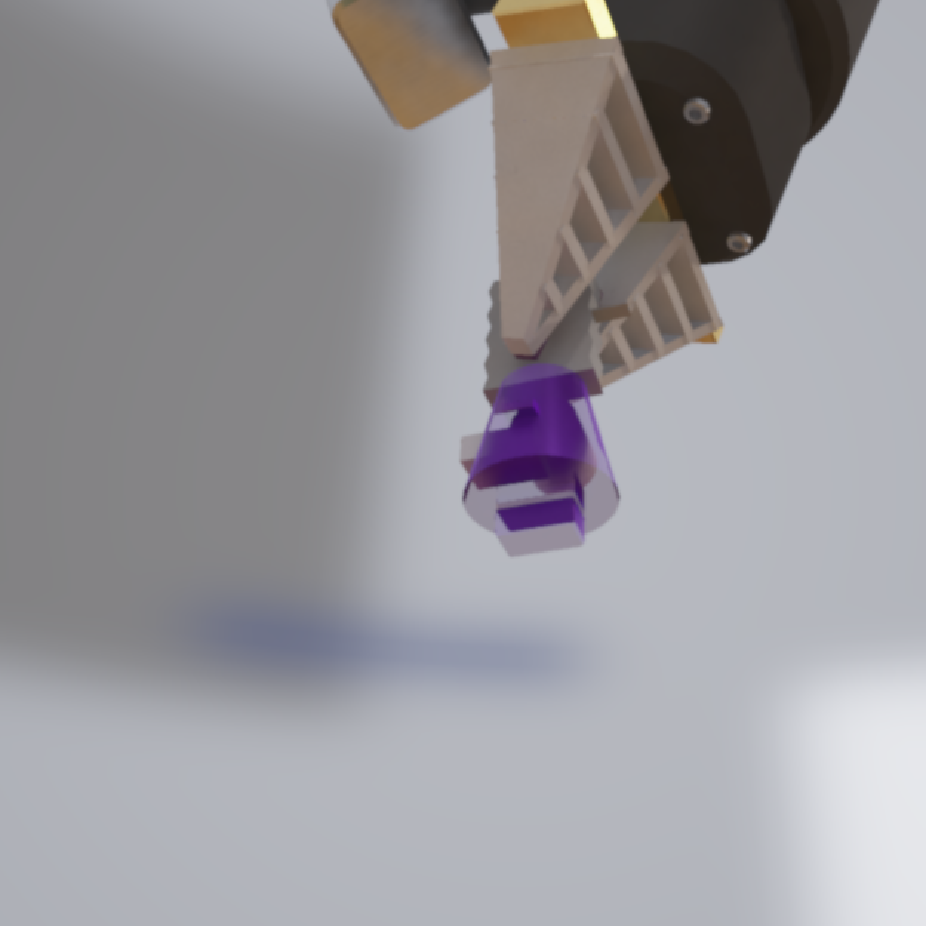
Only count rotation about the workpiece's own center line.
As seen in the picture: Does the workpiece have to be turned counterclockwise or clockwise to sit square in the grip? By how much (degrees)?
counterclockwise, 5°

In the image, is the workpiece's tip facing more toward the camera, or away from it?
toward
